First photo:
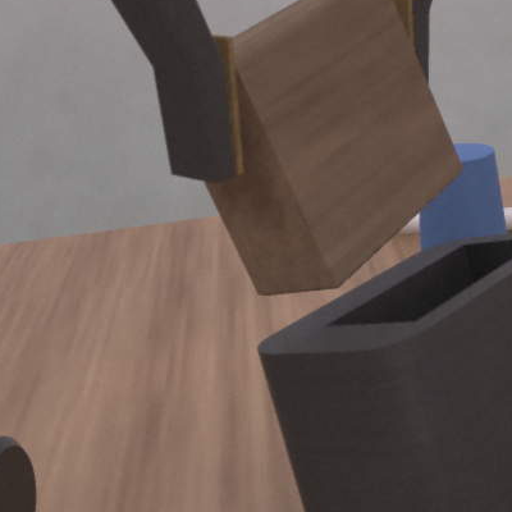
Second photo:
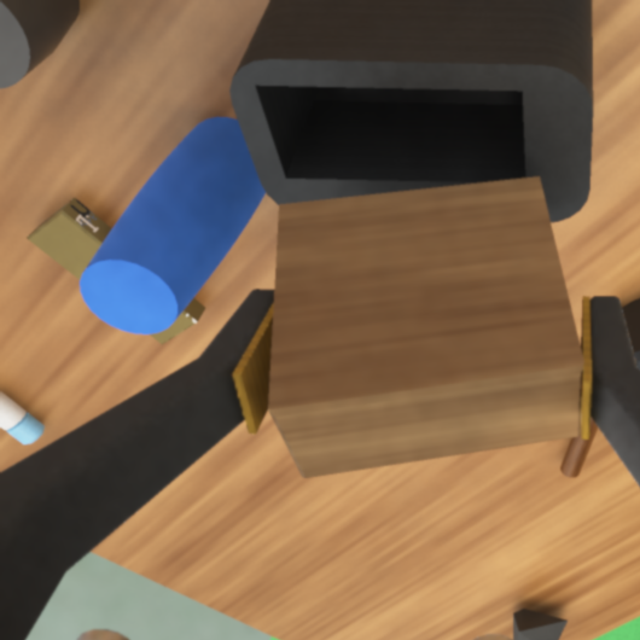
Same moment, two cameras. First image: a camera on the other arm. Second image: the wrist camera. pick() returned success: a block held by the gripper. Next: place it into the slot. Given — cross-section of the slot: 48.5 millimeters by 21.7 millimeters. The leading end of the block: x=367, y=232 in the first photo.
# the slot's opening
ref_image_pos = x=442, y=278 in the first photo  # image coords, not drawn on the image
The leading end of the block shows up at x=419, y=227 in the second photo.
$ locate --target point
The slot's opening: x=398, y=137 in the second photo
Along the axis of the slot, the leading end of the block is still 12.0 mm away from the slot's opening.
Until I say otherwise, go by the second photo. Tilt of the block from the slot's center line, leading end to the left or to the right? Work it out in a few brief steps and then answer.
Leading end at x=419, y=227
30 mm back along its center line: x=431, y=348
If it were straight, that would be at x=396, y=348
The difference has a component of 34.1 px to the right
At about 5.95 px/mm, that's 34.1 / 5.95 = 5.7 mm
Its tail end leans asin(5.7 / 30) = 11° that way, so its leading end points to the left
Answer: left
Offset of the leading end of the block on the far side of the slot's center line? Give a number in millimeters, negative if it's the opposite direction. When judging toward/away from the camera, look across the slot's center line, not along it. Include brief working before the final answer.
The second photo: leading end at x=419, y=227, slot at x=398, y=137
The first photo: leading end at x=367, y=232, slot at x=442, y=278
Let g be the gap along the axis, d the offset away from the second photo's camera, and s the offset to the right in the second photo
s ≈ 7.3 mm
In the second photo it looks 15.5 mm out along the axis: 0.63 g + 0.78 d - 0.03 s = 15.5
In the first photo it looks 12.7 mm out along the axis: 0.97 g + 0.19 d - 0.13 s = 12.7
Solving: g = 12.0 mm, d = 10.4 mm
Answer: 10.4
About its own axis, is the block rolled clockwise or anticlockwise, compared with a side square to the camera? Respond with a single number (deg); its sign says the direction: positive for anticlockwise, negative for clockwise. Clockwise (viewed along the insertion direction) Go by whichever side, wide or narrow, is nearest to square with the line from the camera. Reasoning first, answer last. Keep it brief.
Across its leading end, its midline runs from x=298, y=240 to x=535, y=213
Square to the camera, that would run from x=296, y=236 to x=535, y=218
So it's rolled about 3° anticlockwise
Answer: 3
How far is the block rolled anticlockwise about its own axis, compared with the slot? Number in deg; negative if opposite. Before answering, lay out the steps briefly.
Across its leading end, its midline runs from x=298, y=240 to x=535, y=213
Matched to the slot, that would run from x=298, y=241 to x=535, y=213
So it's rolled about 0°
Answer: 0
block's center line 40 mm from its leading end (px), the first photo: x=286, y=50
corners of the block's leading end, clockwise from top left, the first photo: x=265, y=295, x=391, y=186, x=459, y=174, x=338, y=288
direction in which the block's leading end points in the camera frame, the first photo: [0.39, 0.89, 0.23]
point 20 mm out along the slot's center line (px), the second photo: x=381, y=207
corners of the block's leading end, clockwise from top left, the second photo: x=285, y=204, x=534, y=177, x=535, y=247, x=309, y=274
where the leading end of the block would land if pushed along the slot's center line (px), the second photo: x=426, y=186
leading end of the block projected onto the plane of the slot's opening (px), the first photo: x=383, y=289
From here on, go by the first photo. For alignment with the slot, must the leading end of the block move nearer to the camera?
yes
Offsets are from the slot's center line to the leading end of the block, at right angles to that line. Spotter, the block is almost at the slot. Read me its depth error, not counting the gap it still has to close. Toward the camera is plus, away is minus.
-4.8 mm
